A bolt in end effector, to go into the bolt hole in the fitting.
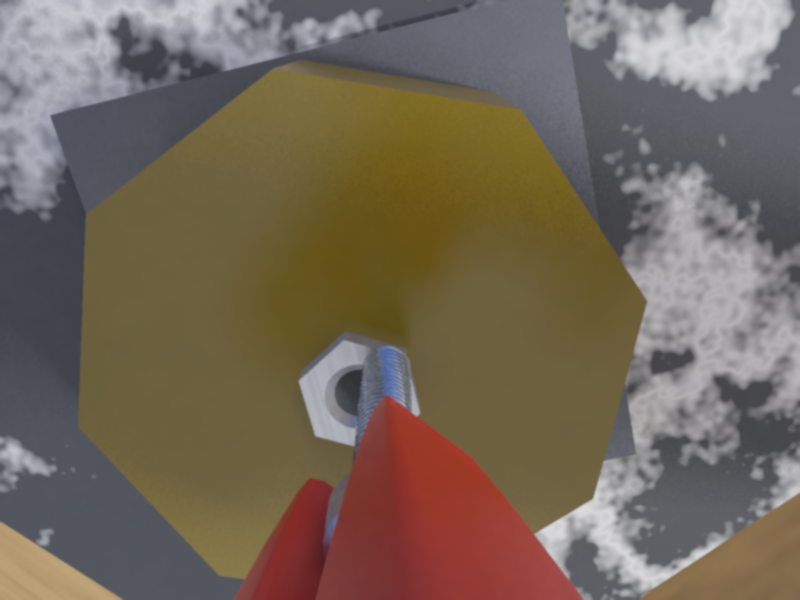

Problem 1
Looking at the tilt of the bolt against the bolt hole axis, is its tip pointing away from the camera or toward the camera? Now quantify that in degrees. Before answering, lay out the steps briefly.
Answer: If it were straight, the bolt would be seen about 23° from end-on
It's seen about 25° from end-on
Its rear end leans 25 - 23 = 2° away from the camera, so its tip points toward the camera
=> toward, 2°

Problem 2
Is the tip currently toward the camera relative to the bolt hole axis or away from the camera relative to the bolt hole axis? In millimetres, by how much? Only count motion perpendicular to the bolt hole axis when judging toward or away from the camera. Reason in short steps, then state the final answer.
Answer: Tip at (386,366), bolt hole at (359,397)
Gap along the axis ≈ 1.8 mm
Pushed straight in, it lands at (386,363)
Its miss has a component of 35.7 px toward the camera
Scale that way ≈ 4.4 px/mm
Offset = 35.7 / 4.4 = 8.1 mm
=> toward, 8.1 mm

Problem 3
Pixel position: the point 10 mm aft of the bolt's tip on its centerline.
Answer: (385,388)

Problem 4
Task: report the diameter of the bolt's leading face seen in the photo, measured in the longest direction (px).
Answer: 47 px

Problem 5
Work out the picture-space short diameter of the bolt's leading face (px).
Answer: 42 px

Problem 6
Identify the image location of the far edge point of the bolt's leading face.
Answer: (385,387)

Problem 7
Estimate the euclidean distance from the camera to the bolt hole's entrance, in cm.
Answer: 17.0 cm

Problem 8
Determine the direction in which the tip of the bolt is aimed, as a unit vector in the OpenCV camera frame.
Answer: [0.00, -0.34, 0.94]
